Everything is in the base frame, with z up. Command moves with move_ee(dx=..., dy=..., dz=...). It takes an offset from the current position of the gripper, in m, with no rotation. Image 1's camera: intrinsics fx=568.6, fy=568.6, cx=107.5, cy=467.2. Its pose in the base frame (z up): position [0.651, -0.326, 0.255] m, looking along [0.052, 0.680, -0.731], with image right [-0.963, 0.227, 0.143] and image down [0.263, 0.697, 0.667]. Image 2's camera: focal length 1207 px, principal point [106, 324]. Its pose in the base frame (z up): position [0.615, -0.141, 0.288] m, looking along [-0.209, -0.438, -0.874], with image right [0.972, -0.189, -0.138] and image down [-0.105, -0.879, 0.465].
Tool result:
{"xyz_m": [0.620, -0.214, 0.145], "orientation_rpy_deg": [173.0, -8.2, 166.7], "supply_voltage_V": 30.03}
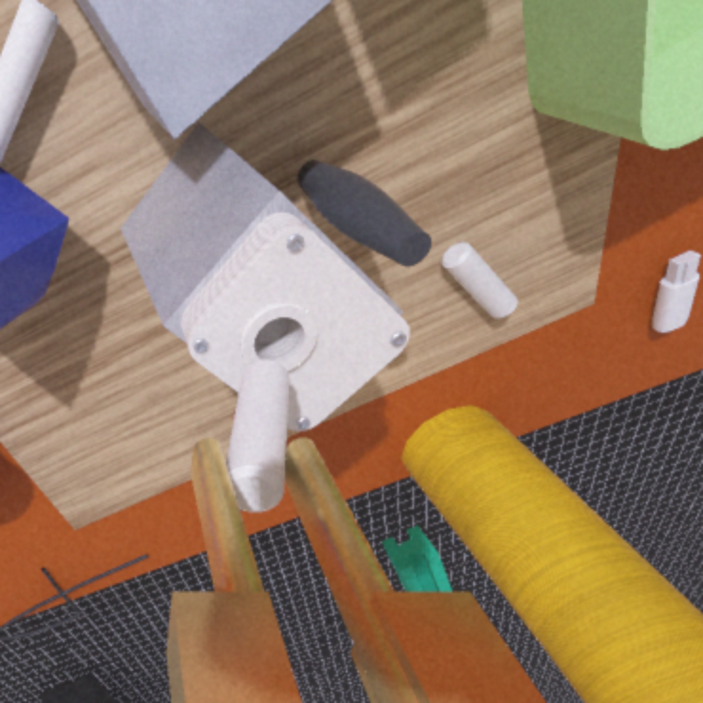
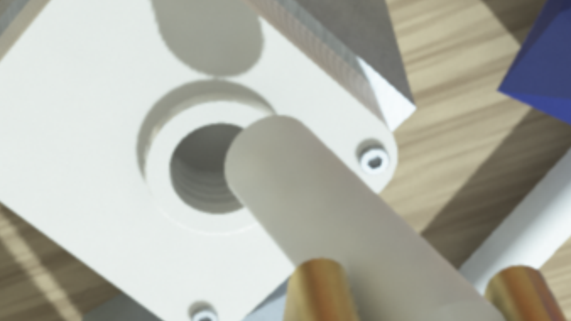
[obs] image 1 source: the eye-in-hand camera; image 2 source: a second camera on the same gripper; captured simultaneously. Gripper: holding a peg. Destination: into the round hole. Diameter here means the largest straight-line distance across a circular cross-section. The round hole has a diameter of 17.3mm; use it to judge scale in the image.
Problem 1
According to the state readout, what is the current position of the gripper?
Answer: [0.620, -0.214, 0.145]
